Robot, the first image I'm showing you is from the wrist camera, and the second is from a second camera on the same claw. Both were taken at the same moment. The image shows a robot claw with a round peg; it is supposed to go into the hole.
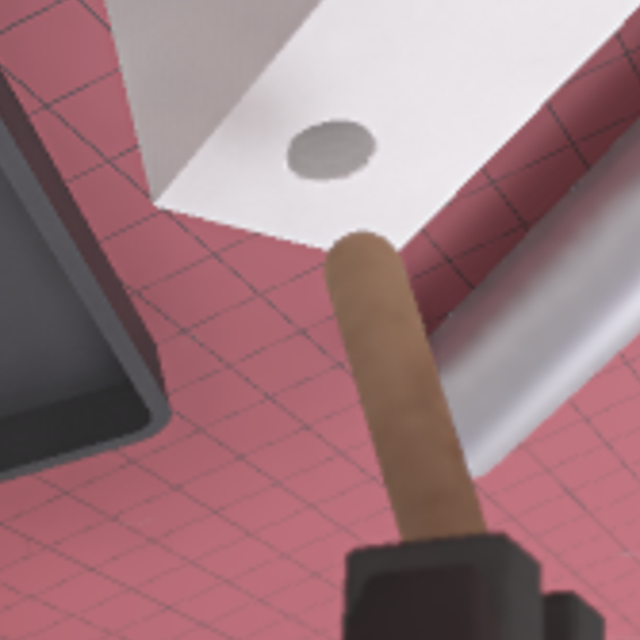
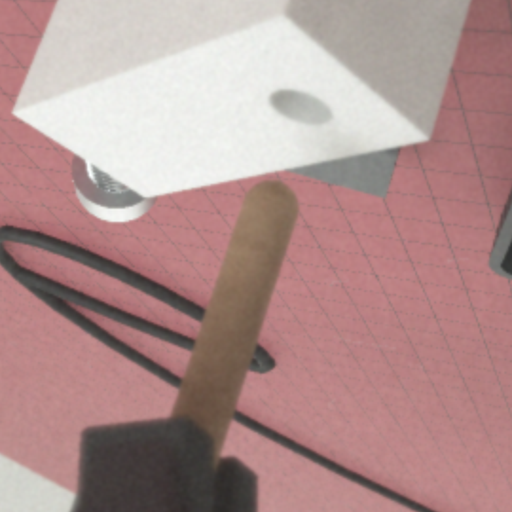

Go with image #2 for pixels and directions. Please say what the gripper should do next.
It's lined up and straight, so push it straight in.

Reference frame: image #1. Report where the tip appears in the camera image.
(354, 240)

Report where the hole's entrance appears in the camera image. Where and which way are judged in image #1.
(330, 152)

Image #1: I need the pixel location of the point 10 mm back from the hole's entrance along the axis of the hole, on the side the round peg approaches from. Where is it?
(359, 247)

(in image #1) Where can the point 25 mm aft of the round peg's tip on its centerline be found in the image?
(436, 508)

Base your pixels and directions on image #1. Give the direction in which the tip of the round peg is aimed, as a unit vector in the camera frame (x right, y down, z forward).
[-0.31, -0.84, 0.44]

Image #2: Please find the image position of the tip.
(278, 184)

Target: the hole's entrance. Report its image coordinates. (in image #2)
(300, 108)

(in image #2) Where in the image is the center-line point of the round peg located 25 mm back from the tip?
(209, 392)

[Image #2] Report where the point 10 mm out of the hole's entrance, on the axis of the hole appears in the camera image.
(274, 186)

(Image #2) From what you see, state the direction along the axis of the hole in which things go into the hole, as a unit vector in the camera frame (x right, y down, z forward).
[0.29, -0.92, 0.27]

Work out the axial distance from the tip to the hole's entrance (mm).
9 mm

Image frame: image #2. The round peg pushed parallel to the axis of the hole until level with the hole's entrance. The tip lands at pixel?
(302, 111)

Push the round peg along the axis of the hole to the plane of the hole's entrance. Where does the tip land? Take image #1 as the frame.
(326, 150)
